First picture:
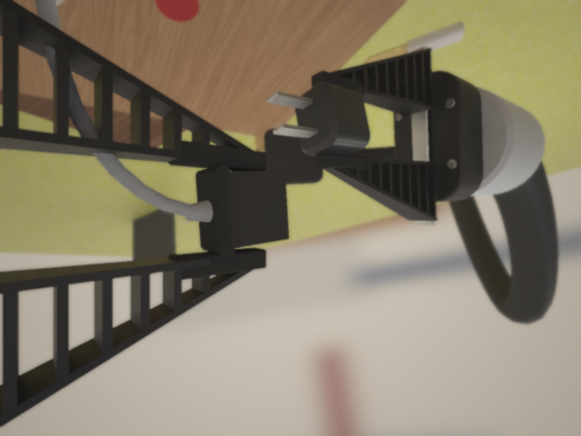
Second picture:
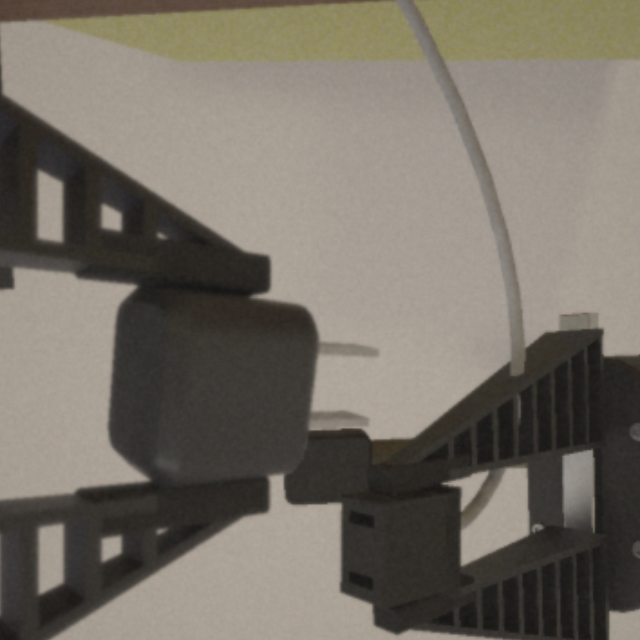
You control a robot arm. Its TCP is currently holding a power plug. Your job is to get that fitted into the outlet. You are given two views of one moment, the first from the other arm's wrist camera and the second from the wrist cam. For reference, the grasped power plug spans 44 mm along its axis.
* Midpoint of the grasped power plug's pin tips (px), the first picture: (274, 112)
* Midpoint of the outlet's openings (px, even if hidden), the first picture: (275, 205)
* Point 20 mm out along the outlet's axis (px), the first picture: (318, 202)
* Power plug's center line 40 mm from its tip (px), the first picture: (345, 124)
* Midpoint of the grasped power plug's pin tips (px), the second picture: (363, 384)
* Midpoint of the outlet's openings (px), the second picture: (361, 549)
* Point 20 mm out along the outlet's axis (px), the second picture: (283, 566)
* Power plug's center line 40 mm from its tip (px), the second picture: (162, 383)
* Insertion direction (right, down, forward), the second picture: [0.77, 0.01, 0.64]
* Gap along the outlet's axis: 10 mm
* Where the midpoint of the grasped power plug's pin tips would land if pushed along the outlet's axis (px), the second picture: (401, 385)
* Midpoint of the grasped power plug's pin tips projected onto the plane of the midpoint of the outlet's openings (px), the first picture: (251, 109)
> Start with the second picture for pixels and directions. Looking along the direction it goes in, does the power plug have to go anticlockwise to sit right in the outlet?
Yes
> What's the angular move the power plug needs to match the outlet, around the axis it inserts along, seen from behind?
11 degrees counterclockwise
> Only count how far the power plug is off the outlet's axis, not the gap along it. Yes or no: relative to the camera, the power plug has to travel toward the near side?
No
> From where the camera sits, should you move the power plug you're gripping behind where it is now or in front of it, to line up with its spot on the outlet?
Behind
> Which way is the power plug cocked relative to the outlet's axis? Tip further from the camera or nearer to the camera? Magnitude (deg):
0 degrees
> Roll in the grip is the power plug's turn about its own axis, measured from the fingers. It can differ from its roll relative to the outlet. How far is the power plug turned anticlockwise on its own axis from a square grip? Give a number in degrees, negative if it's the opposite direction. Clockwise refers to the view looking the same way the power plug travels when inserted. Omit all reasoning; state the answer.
-11
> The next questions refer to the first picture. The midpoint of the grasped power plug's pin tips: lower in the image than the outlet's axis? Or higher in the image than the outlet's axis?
Higher
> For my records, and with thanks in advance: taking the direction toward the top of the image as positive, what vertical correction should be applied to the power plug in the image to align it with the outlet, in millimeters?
-32 mm
